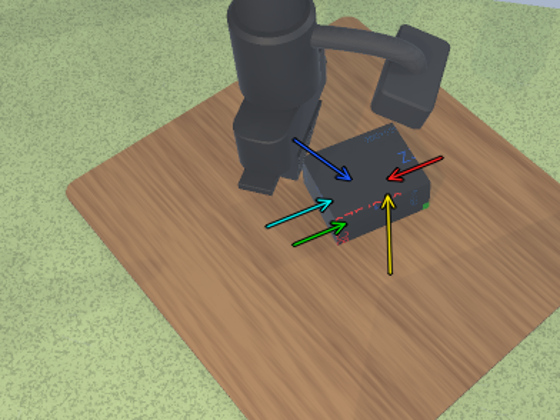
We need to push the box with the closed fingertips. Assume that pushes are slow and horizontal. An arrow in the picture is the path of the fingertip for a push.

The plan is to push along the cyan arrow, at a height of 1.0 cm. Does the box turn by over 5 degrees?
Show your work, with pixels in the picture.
The push goes from (267, 226) to (330, 201).
In the picture, it goes mostly right.
The center of mass is at (365, 182). Projected to the push's height, it's at (365, 188).
The push's line passes through the center of mass.
Pushing right, through the center of mass, slides it with almost no turn.
Answer: No
